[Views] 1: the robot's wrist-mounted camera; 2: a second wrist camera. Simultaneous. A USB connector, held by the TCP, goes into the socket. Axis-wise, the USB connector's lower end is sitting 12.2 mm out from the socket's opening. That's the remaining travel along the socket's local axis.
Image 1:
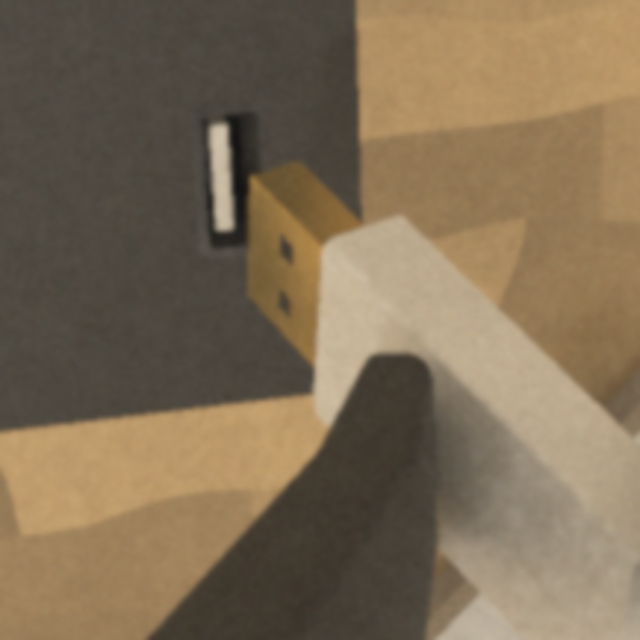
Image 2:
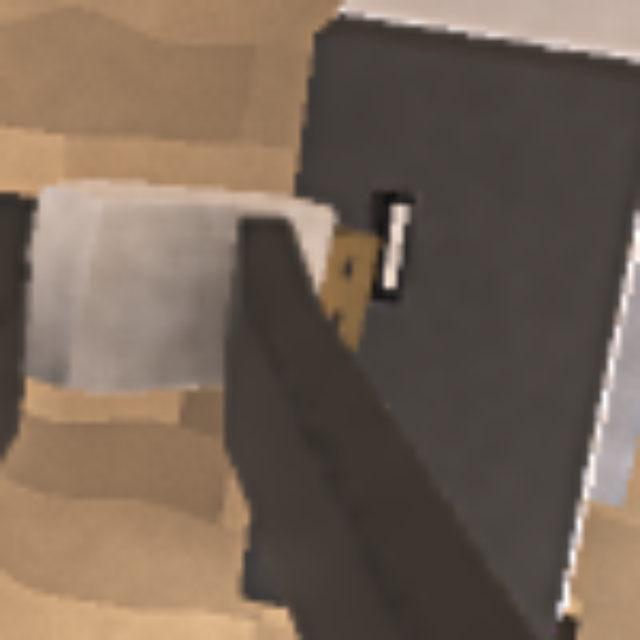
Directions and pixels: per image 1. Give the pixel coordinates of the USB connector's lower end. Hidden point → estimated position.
(271, 228)
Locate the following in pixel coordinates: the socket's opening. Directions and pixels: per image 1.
(233, 181)
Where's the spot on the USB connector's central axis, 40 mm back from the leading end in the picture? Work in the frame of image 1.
(575, 540)
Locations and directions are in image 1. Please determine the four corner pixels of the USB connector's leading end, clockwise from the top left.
(248, 174), (298, 158), (293, 278), (245, 295)
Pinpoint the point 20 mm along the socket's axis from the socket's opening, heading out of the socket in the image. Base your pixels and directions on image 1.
(274, 292)
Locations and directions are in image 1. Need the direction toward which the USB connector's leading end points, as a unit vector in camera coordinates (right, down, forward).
[-0.60, -0.60, 0.53]
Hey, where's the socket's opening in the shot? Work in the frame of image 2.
(385, 247)
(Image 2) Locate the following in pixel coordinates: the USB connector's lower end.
(351, 289)
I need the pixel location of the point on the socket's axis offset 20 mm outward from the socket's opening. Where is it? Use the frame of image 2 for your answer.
(350, 299)
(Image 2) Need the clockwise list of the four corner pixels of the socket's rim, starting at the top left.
(372, 188), (415, 196), (398, 304), (356, 296)
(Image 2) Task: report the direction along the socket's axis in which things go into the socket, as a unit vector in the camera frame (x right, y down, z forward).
[0.28, -0.30, 0.91]
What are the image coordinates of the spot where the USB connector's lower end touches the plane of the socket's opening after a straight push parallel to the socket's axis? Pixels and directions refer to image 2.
(372, 257)
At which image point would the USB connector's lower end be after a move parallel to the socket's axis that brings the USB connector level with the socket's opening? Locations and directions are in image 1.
(247, 164)
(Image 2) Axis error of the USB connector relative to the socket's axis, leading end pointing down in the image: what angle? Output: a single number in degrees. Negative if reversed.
13.9
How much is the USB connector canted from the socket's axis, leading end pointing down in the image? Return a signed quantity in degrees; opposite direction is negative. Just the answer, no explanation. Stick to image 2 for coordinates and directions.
13.9
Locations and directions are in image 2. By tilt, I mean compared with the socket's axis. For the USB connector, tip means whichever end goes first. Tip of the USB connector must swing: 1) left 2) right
1
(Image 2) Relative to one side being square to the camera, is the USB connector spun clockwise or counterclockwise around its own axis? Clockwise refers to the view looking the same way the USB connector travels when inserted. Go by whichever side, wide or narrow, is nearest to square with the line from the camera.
clockwise
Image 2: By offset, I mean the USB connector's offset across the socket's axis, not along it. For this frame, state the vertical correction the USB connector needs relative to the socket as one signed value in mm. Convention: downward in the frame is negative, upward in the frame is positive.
+1.3 mm
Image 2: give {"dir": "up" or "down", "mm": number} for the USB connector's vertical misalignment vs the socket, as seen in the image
{"dir": "down", "mm": 1.3}
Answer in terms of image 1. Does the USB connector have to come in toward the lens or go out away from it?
out
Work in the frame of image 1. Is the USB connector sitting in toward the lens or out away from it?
in
